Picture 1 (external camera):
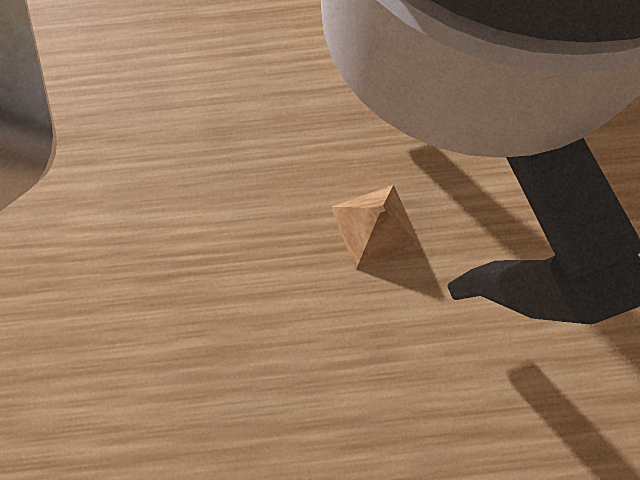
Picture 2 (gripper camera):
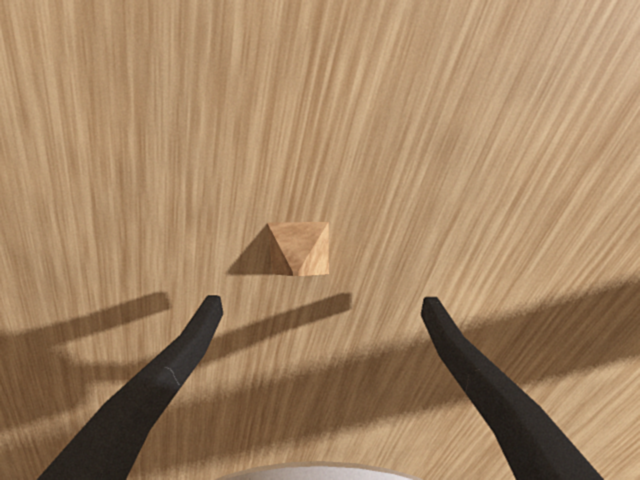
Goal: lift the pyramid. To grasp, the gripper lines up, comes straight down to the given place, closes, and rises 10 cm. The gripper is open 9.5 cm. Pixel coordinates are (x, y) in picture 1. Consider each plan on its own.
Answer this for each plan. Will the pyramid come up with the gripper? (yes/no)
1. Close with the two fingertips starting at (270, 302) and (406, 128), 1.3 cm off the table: no
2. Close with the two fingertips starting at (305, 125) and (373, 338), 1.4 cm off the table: no
